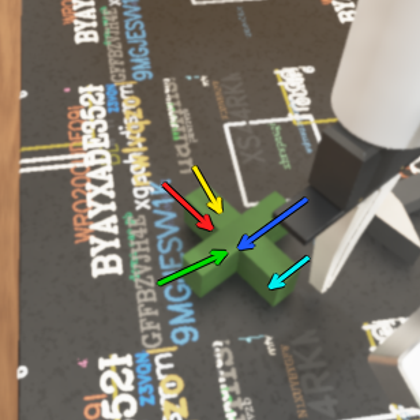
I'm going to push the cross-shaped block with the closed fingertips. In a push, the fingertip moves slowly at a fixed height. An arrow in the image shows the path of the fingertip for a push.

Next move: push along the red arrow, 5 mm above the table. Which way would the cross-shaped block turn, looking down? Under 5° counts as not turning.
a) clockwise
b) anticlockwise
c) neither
c
